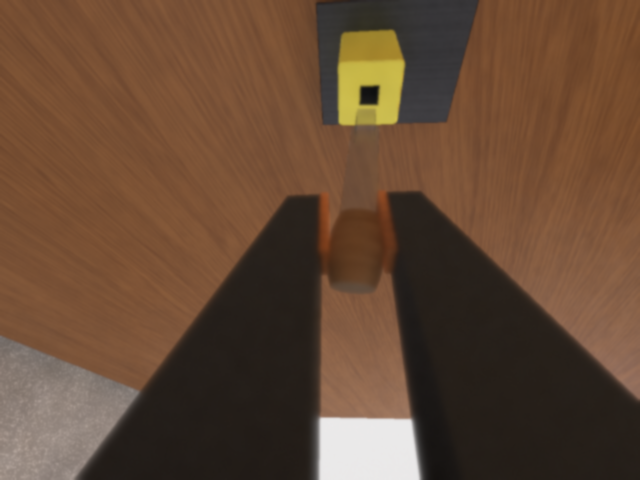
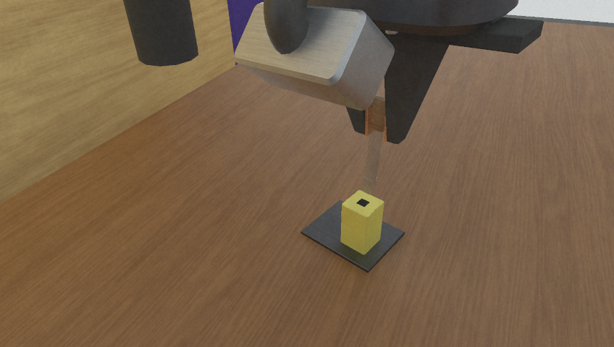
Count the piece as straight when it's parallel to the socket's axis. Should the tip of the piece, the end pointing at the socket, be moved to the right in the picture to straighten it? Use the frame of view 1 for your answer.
No
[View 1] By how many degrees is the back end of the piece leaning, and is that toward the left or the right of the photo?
3°, toward the left.
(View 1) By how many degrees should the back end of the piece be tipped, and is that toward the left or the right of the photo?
3°, toward the right.
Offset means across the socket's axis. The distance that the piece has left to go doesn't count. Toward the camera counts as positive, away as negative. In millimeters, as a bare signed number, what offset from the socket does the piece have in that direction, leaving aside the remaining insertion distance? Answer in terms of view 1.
-3
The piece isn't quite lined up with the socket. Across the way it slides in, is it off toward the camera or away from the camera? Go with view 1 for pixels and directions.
away
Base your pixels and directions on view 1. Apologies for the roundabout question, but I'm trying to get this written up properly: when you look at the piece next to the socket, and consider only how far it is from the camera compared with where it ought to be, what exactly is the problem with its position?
It's too far from the camera
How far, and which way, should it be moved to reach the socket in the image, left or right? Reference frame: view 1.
1 mm right
